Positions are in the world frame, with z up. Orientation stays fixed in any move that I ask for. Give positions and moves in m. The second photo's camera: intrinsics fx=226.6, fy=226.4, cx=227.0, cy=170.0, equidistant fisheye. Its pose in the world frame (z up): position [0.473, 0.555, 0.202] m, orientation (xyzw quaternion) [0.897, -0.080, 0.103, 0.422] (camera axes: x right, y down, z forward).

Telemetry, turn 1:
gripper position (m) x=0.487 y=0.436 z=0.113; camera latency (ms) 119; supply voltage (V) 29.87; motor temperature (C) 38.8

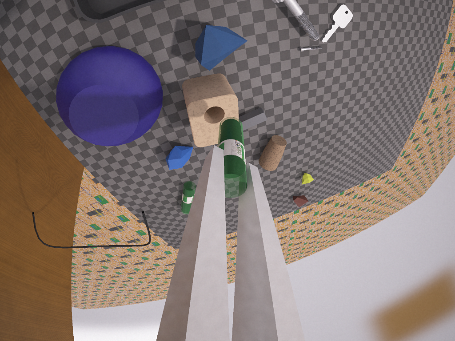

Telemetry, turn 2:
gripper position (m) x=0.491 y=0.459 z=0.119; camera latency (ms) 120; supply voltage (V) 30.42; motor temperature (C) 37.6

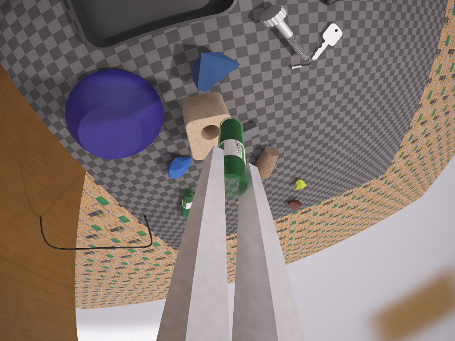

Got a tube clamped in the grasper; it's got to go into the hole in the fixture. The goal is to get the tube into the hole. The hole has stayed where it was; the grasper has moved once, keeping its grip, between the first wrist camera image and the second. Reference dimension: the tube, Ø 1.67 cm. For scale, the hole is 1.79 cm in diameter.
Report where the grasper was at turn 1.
x=0.487 y=0.436 z=0.113
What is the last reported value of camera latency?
120 ms
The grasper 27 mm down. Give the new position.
x=0.491 y=0.459 z=0.092
